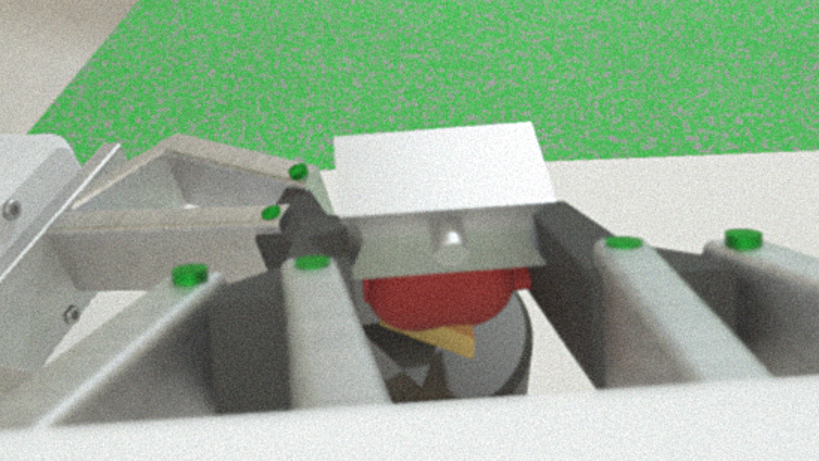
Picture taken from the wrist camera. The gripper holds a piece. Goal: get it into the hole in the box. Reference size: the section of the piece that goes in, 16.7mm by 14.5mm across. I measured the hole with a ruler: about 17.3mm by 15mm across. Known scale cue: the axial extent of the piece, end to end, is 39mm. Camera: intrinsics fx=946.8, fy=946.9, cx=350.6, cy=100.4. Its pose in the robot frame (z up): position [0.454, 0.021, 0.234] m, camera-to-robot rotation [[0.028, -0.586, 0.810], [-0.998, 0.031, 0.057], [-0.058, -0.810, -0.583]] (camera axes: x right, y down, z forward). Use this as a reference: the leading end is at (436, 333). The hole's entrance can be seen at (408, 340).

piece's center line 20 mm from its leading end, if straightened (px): (439, 250)
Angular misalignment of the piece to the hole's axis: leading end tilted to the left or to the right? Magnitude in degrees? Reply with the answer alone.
1 deg right
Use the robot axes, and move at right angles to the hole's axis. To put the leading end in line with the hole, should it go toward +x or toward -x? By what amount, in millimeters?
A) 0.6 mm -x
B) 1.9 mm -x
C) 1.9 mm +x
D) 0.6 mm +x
C
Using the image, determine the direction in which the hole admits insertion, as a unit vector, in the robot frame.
[0.01, 0.02, -1.00]
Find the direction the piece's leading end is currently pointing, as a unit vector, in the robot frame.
[0.05, 0.01, -1.00]
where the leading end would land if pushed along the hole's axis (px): (436, 348)
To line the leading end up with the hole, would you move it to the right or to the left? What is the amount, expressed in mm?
4.9 mm left
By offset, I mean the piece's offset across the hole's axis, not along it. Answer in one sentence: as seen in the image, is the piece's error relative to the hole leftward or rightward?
Its error is rightward.
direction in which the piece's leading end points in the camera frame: [0.05, 0.78, 0.63]
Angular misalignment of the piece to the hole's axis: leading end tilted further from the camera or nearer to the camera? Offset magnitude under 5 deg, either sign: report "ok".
ok
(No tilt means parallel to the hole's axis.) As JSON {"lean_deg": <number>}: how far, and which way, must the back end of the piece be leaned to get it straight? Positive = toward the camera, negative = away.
{"lean_deg": -2}
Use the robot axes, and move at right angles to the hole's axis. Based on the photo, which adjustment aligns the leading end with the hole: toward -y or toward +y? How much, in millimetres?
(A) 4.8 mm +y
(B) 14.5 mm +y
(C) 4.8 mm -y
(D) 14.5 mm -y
A
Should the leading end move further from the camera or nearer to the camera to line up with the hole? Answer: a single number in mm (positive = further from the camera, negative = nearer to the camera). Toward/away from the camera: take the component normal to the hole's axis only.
+1.7
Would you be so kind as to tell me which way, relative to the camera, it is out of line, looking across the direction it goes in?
Toward the camera
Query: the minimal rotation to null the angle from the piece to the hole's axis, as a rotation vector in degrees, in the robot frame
[1, 2, 0]
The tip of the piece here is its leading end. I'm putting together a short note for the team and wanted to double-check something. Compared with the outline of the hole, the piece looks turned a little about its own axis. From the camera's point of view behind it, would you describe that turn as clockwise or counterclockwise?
Counterclockwise
